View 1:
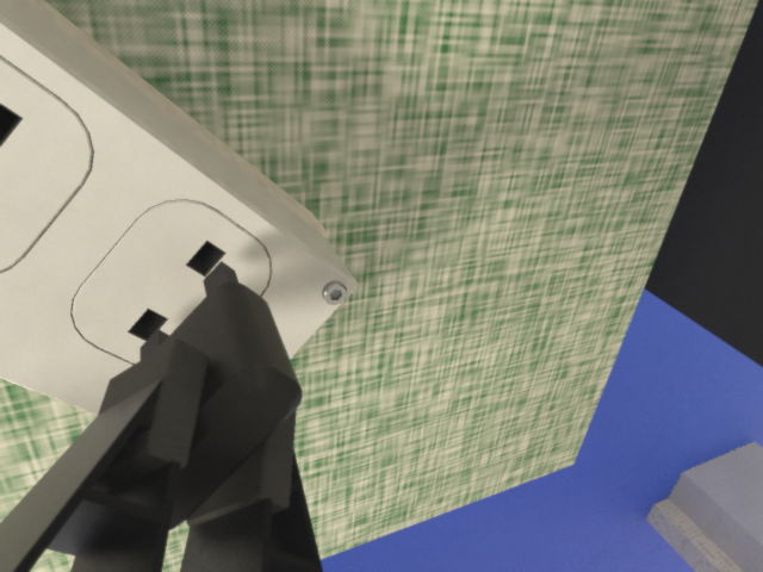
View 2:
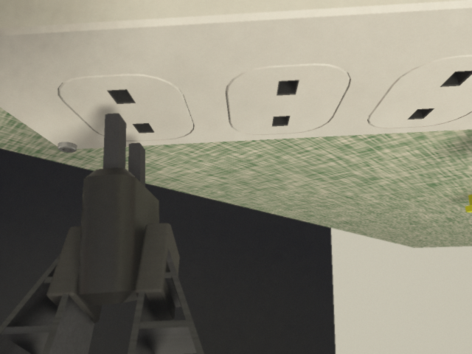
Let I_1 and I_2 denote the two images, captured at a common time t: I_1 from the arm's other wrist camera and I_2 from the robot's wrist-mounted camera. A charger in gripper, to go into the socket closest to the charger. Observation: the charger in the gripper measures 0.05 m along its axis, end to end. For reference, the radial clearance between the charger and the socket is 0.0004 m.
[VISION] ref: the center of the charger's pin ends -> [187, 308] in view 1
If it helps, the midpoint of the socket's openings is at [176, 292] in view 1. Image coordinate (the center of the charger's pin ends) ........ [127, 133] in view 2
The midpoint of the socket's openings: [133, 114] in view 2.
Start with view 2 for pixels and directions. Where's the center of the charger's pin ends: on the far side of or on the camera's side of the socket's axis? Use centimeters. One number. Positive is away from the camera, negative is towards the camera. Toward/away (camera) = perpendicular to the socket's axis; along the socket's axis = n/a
+0.10
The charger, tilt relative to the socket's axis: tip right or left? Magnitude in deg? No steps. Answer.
Left, 1.7°
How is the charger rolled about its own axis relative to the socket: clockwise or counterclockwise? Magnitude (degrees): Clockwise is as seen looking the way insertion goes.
Clockwise, 1.9°
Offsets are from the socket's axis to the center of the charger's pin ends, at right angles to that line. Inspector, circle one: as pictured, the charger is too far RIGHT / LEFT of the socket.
Left
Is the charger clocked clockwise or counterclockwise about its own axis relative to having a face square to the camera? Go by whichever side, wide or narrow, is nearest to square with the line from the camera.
Counterclockwise
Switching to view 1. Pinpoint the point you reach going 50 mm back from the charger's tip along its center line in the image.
[210, 460]
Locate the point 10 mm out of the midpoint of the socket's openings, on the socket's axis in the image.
[180, 313]
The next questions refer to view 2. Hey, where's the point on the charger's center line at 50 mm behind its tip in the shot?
[124, 299]
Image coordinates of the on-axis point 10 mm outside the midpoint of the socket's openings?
[132, 143]
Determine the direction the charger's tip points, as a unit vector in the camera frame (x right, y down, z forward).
[-0.07, -0.96, 0.28]
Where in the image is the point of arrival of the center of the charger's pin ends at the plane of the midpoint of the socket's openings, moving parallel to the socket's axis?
[128, 115]
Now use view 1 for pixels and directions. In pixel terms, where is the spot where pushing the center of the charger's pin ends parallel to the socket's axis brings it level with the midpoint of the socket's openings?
[184, 294]
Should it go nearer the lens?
Yes
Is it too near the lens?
No
